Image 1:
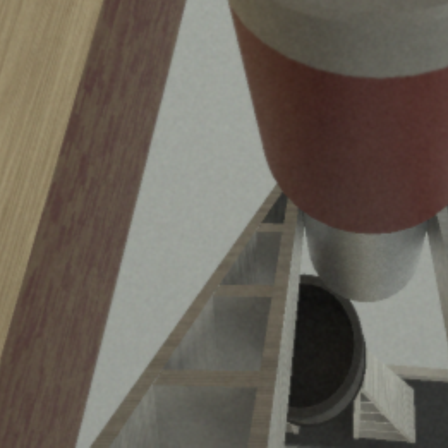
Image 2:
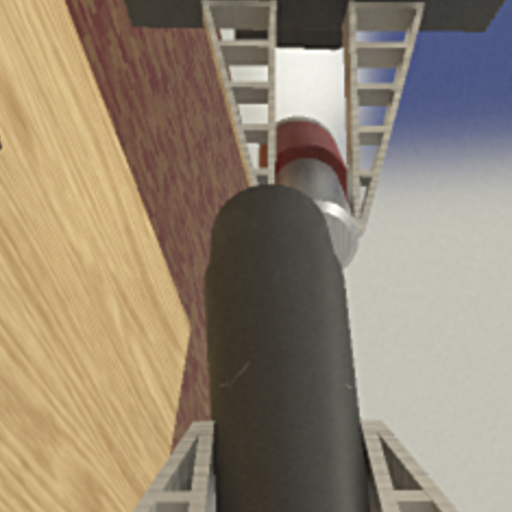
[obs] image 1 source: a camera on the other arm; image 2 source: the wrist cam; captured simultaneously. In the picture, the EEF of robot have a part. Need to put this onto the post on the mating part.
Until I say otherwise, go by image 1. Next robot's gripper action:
Swing the part's rear end 4° toward the viewer, pivoting on its leading end. Shift the part 13.8 mm to the right and 9.4 mm away from the viewer. Then slide it straight on.
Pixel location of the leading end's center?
(302, 342)
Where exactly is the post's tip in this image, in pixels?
(364, 242)
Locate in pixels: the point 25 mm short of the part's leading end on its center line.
(311, 357)
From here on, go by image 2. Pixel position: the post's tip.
(317, 243)
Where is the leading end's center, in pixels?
(269, 237)
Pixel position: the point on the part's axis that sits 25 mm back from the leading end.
(274, 299)
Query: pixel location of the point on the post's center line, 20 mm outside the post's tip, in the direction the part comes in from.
(325, 277)
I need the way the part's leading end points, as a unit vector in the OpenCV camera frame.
[0.01, -0.32, 0.95]
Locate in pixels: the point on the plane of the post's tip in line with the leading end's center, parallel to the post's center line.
(267, 200)
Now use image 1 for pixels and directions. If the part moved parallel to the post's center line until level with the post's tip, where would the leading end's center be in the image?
(292, 308)
